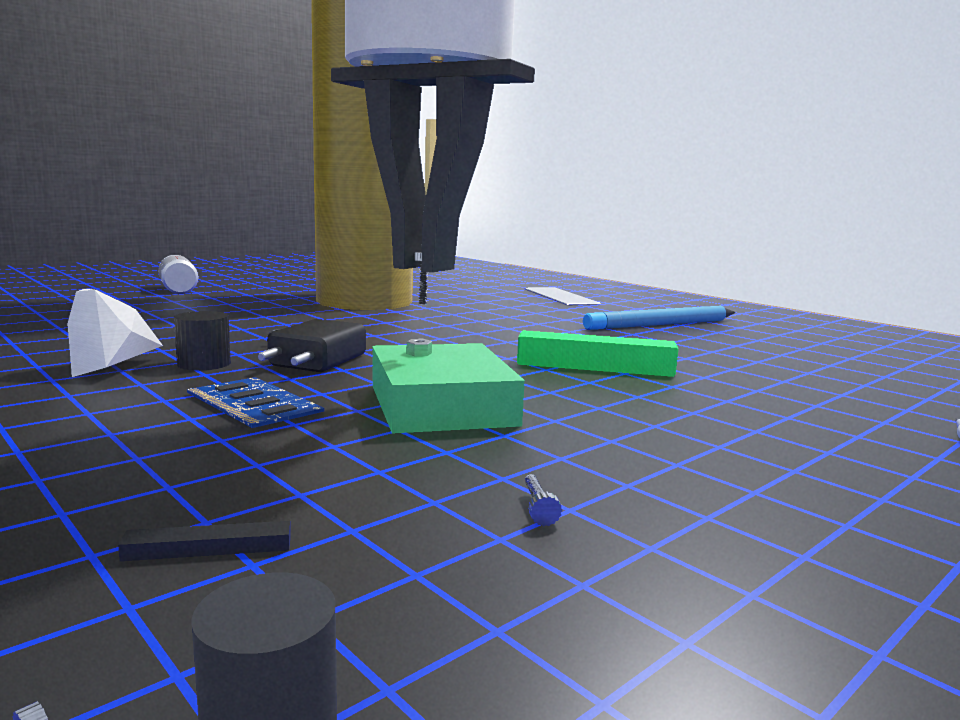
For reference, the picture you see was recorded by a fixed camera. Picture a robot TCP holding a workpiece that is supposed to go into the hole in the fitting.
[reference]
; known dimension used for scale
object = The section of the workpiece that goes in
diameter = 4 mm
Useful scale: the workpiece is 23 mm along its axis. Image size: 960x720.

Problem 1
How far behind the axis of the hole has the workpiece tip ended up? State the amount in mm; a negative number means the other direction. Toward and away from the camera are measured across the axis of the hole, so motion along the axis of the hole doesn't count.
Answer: -1
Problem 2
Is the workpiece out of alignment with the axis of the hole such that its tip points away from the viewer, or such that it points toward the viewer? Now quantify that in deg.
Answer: Unclear from this view: probably between 11 deg toward and 17 deg away. A closer look or another angle would help.
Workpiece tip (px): [422, 304]
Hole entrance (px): [419, 341]
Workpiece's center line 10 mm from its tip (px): [423, 282]
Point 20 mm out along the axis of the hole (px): [420, 297]
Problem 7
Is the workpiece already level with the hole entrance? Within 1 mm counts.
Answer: No
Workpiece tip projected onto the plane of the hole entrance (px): [421, 341]
